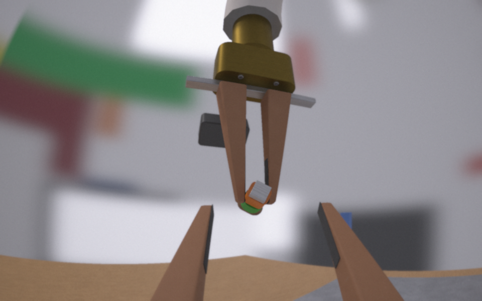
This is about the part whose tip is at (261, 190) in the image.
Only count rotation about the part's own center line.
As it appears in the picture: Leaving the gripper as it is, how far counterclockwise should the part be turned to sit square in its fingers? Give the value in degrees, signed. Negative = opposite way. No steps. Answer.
+27

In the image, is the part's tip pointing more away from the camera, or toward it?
toward
